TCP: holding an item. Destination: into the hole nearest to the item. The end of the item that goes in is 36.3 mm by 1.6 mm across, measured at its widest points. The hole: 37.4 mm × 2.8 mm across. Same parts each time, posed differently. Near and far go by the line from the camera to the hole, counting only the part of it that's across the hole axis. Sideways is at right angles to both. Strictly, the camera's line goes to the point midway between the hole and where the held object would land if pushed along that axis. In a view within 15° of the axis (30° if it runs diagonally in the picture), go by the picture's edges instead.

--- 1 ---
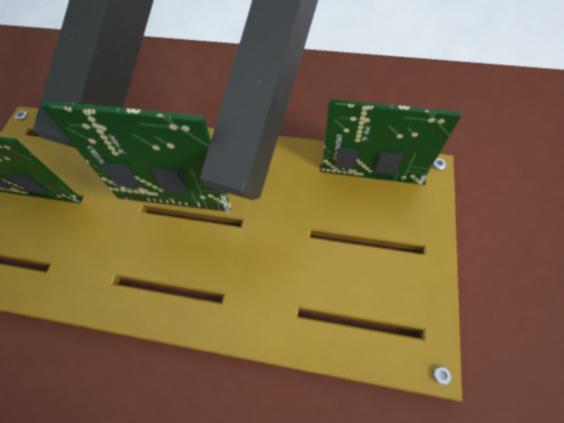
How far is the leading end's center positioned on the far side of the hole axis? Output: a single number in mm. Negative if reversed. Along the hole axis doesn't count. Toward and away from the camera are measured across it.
-2.7
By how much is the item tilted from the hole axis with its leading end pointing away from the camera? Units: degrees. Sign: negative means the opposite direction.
-0.1
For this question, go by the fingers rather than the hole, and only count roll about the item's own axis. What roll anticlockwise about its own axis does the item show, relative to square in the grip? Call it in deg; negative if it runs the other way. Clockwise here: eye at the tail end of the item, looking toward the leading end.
11.0
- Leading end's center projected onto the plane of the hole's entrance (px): (187, 224)

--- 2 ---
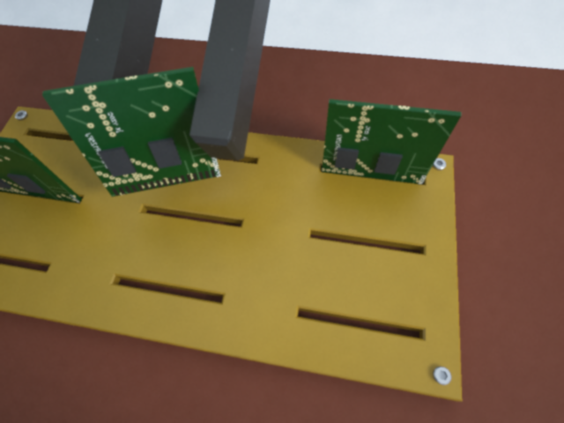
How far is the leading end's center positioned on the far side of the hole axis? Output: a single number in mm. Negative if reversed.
8.1
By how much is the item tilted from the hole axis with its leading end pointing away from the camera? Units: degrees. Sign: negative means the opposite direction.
-6.1
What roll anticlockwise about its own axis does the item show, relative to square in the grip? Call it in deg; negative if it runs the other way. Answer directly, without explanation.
23.5
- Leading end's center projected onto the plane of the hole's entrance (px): (177, 201)

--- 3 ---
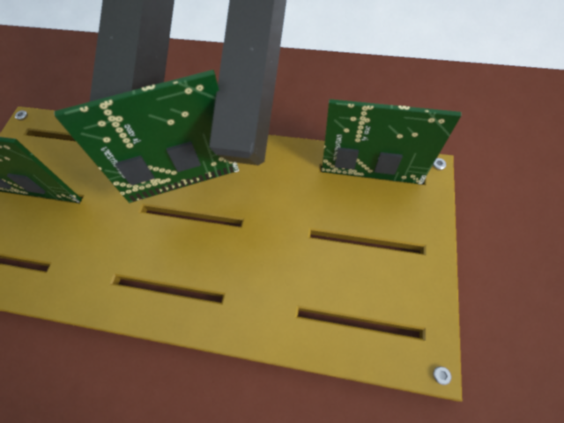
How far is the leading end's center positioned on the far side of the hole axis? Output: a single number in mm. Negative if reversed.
2.4
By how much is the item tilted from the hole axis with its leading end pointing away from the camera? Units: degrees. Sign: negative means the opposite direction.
0.6
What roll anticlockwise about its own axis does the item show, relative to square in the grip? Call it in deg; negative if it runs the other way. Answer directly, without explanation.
28.8
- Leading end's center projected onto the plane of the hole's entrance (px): (195, 206)

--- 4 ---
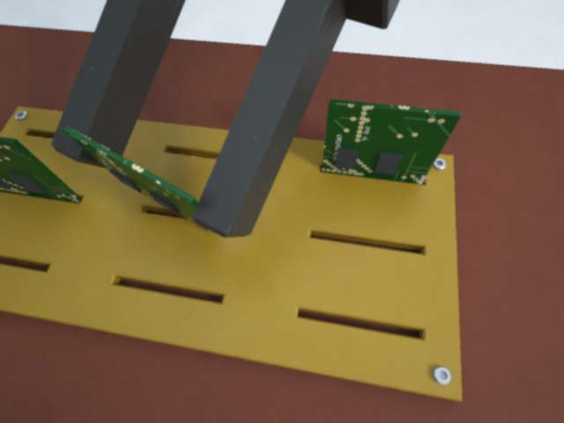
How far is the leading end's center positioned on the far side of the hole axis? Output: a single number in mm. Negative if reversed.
4.6
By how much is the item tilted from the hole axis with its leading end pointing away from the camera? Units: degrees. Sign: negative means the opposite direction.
14.3
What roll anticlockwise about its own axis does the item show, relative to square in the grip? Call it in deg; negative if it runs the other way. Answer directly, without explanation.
-0.9
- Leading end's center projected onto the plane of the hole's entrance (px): (173, 212)

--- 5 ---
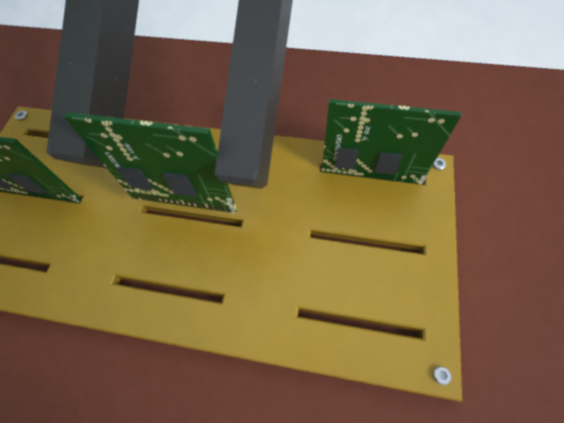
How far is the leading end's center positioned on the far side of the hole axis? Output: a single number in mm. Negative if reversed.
0.0
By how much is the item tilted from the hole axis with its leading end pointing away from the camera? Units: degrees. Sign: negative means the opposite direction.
0.0
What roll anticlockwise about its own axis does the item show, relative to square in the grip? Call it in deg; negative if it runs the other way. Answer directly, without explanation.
0.0
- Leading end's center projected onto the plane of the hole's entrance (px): (190, 215)
